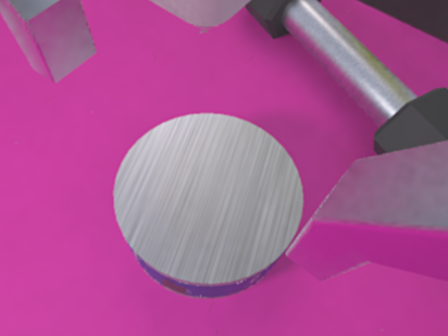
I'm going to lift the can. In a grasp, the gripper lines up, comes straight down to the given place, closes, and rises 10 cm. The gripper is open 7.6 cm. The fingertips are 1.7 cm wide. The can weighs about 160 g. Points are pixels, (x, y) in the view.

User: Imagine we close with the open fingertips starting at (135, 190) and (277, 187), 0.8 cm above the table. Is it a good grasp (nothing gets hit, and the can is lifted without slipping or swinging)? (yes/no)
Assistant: no
